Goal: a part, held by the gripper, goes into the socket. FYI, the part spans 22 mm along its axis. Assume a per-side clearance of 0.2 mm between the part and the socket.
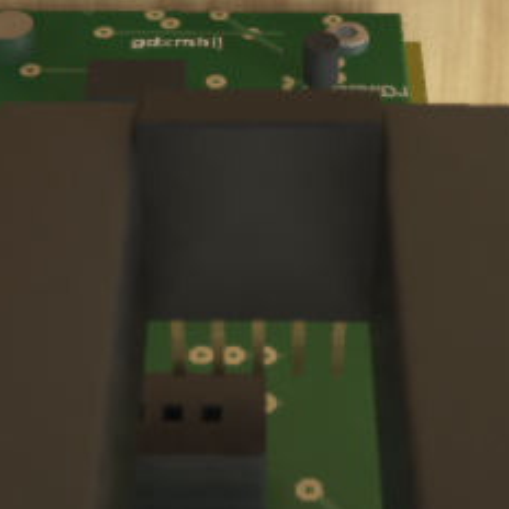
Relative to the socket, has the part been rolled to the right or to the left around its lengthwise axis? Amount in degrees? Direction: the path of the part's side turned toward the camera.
0 deg
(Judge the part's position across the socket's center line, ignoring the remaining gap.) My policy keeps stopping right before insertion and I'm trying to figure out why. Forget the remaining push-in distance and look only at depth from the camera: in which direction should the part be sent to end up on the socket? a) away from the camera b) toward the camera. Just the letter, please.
b
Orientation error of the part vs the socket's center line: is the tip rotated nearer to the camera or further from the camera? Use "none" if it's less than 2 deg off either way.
none
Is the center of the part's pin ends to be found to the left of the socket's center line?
no
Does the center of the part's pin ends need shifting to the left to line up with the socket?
yes
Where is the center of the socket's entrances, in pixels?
[133, 412]
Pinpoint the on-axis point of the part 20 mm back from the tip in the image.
[259, 128]
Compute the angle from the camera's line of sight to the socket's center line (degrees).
42 deg
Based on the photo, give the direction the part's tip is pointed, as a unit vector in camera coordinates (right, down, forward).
[0.00, 0.78, 0.62]
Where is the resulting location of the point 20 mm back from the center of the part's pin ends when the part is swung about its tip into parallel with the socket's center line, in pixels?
[259, 128]
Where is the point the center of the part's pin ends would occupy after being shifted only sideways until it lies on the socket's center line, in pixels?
[131, 392]
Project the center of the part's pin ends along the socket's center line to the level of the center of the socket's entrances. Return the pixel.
[258, 391]
